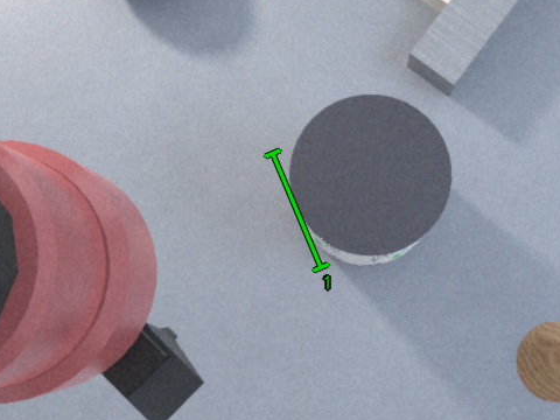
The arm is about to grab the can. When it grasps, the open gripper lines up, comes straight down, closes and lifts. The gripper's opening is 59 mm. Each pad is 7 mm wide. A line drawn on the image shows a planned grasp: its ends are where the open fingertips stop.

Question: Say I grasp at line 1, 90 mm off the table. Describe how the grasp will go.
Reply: It slips out as the fingers close.
